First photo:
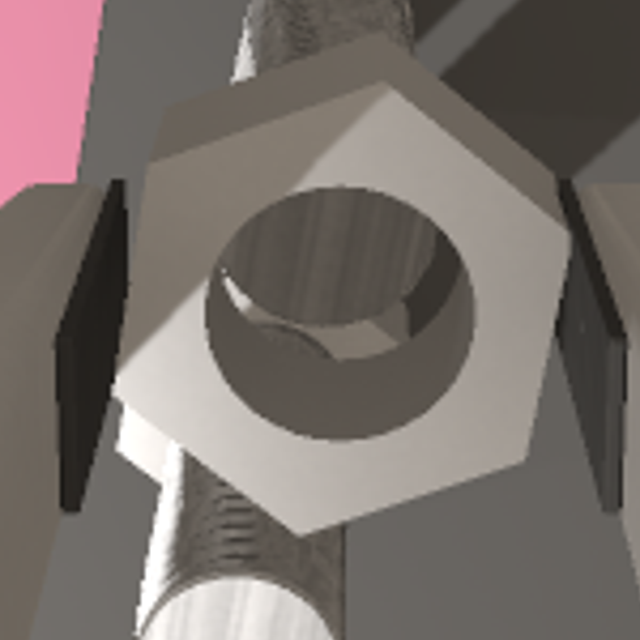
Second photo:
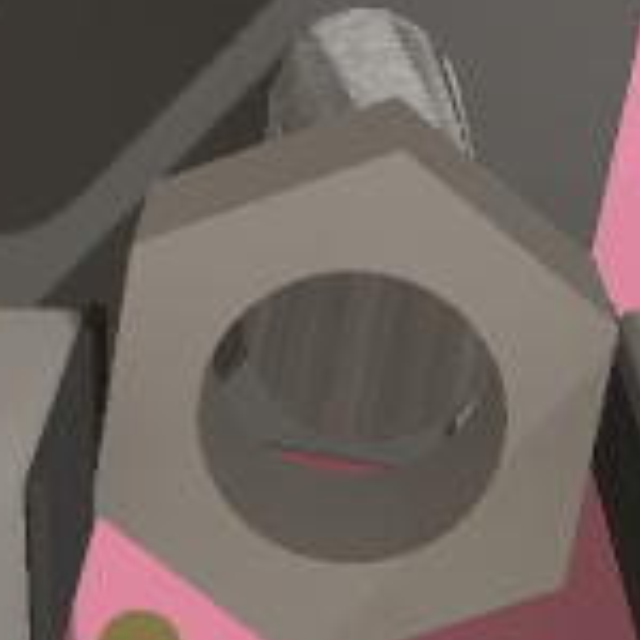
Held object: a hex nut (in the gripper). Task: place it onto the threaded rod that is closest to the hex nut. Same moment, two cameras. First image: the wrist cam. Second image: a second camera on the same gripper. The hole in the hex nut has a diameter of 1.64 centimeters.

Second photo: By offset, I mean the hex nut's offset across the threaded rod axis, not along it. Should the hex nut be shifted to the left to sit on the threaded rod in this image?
No

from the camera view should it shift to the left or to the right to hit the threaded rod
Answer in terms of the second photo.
to the right
